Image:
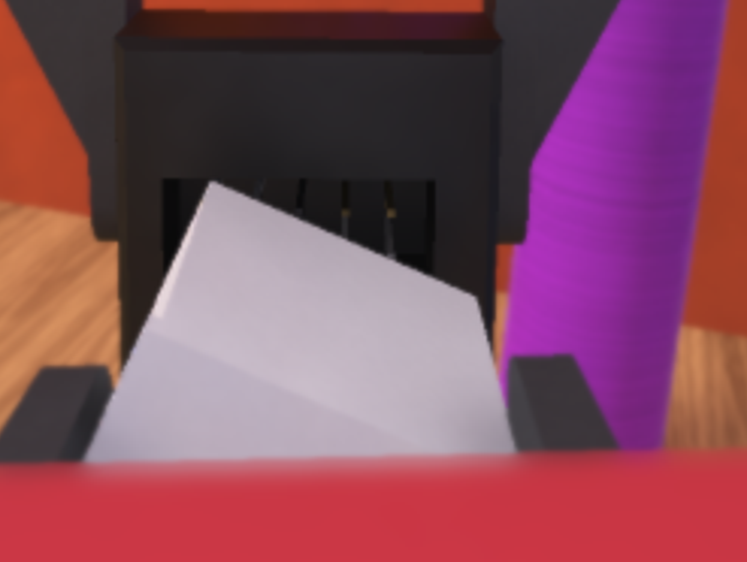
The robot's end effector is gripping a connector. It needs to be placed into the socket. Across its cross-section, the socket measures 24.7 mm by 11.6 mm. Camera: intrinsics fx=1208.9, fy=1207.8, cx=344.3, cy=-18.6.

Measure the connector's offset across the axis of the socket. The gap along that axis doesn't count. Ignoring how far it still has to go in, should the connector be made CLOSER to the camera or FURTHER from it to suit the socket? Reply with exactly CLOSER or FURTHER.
CLOSER
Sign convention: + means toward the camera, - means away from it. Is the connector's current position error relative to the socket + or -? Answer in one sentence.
The error is -.
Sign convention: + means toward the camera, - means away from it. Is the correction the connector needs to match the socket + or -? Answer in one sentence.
The correction is +.
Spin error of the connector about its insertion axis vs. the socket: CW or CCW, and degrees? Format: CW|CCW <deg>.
CW 24
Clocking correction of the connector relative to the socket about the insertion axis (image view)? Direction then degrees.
CCW 24 deg
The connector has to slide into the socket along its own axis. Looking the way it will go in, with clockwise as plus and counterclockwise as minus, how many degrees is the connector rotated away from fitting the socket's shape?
+24°
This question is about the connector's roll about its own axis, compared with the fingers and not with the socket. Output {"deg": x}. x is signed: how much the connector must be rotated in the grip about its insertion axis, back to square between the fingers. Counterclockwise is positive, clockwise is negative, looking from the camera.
{"deg": 26}
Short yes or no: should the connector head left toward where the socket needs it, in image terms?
Yes
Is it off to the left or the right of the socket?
right
